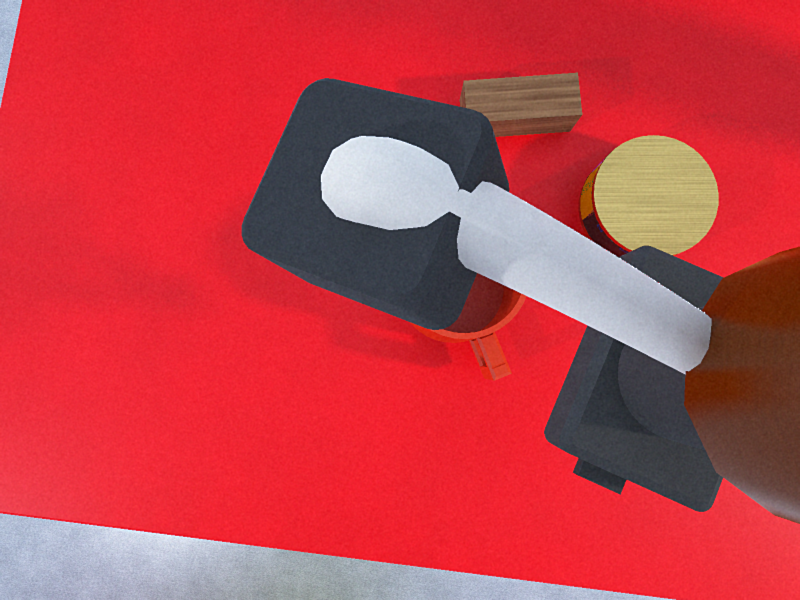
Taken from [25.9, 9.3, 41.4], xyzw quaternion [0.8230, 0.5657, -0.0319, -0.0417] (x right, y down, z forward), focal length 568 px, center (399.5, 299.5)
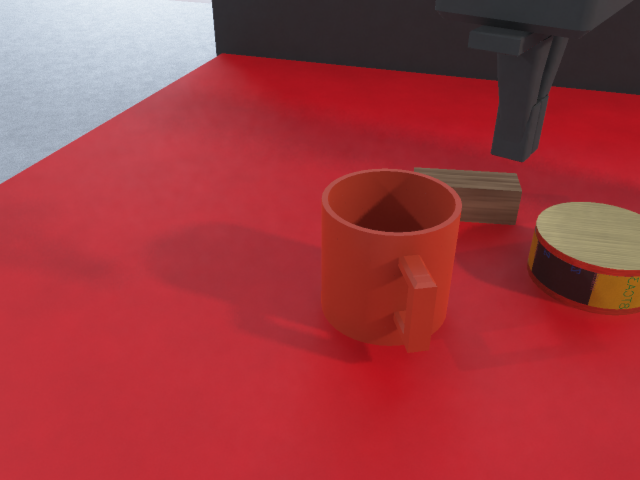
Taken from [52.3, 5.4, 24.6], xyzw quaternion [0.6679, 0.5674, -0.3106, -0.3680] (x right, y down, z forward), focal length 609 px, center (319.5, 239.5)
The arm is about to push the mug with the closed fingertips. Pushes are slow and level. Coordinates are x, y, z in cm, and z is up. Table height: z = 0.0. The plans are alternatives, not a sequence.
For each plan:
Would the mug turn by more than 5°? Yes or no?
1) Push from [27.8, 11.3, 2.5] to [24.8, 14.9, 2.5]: Yes
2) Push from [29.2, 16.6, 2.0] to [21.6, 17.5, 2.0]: Yes
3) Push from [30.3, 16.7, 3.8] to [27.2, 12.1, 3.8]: Yes
